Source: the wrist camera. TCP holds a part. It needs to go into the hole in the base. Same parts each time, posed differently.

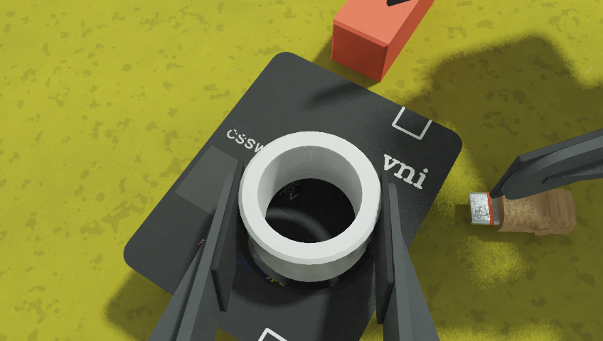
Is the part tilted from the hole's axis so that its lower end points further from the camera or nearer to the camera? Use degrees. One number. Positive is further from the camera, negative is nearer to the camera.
0.0
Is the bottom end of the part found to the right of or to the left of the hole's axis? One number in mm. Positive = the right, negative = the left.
0.0
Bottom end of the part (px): (310, 219)
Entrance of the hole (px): (310, 219)
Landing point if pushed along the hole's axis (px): (310, 219)
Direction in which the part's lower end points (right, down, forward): [0.02, 0.42, 0.91]

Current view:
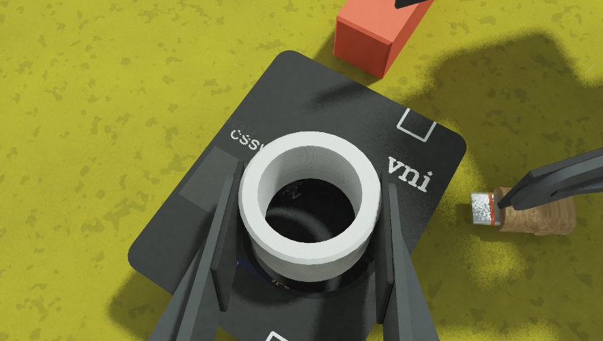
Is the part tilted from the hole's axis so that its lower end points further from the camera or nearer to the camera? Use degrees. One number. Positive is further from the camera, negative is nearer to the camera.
-2.0
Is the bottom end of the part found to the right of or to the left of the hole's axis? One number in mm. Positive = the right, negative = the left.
-1.5
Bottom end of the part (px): (310, 219)
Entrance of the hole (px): (314, 222)
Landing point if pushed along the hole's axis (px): (310, 220)
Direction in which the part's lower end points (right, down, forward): [0.02, 0.42, 0.91]

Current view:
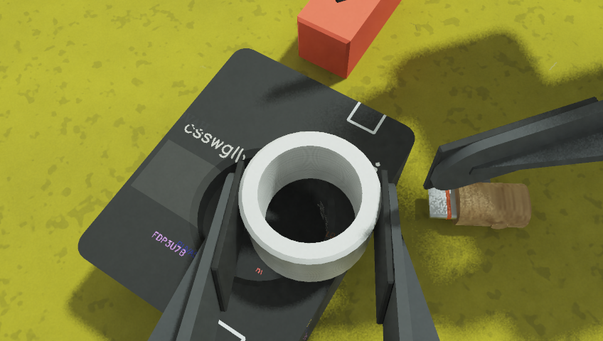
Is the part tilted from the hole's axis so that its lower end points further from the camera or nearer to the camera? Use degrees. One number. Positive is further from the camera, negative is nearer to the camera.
0.0
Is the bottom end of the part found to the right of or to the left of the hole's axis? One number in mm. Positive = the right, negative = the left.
+14.1
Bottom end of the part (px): (310, 219)
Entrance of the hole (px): (262, 212)
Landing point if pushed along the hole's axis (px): (310, 221)
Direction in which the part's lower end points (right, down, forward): [0.02, 0.42, 0.91]

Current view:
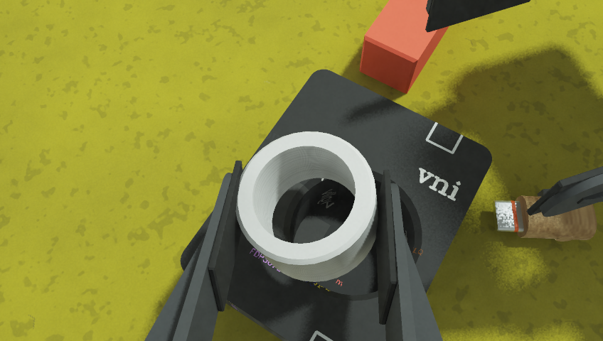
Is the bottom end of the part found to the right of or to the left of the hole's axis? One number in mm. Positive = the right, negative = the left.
-11.7
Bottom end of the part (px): (316, 219)
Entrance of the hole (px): (352, 229)
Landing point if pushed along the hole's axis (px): (315, 231)
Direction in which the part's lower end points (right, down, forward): [0.18, 0.41, 0.89]

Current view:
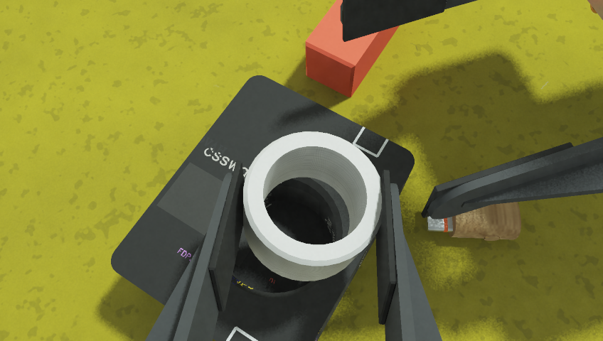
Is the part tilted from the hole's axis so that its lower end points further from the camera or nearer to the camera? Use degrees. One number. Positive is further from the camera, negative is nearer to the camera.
+1.5
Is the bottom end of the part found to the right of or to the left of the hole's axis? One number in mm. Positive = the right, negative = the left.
+9.7
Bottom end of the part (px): (305, 218)
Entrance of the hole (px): (276, 230)
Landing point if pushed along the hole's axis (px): (306, 235)
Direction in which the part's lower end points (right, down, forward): [-0.11, 0.39, 0.91]

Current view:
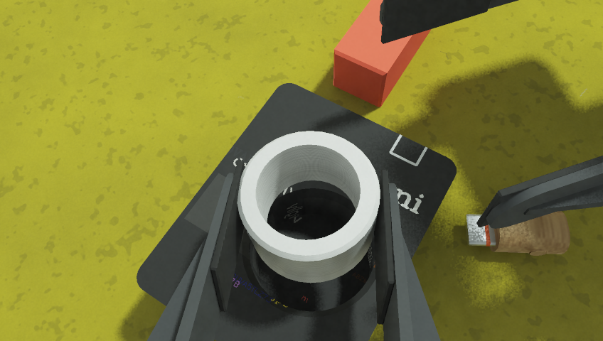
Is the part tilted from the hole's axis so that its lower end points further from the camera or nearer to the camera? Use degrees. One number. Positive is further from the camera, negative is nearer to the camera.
-1.6
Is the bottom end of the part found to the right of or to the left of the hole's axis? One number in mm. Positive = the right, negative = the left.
+0.6
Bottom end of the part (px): (312, 220)
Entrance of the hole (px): (311, 244)
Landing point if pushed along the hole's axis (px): (312, 233)
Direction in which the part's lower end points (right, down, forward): [0.07, 0.46, 0.88]

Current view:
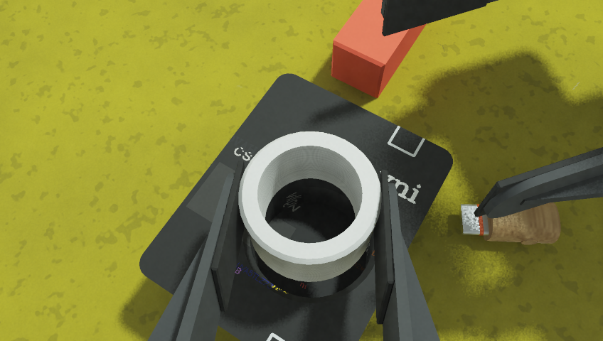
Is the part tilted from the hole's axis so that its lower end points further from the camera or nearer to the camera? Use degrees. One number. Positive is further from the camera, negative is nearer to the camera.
-0.1
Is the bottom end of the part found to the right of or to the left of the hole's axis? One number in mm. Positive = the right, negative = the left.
-0.4
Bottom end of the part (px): (310, 219)
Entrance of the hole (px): (311, 232)
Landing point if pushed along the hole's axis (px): (310, 232)
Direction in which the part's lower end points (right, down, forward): [0.02, 0.42, 0.91]

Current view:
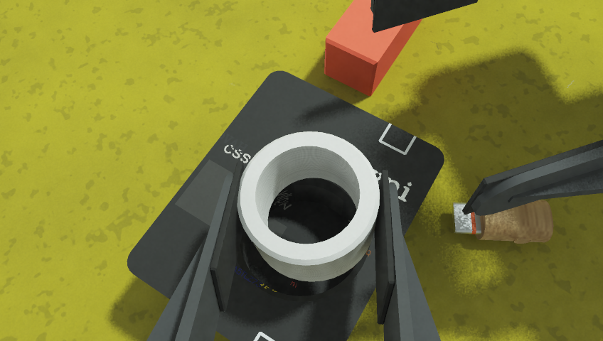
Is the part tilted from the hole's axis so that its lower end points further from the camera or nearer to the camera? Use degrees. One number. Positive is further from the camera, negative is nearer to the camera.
+0.5
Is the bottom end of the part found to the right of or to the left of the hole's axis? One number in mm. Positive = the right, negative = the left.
+3.7
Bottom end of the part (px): (312, 219)
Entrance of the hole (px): (301, 230)
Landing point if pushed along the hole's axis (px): (312, 230)
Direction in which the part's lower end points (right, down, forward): [0.08, 0.41, 0.91]
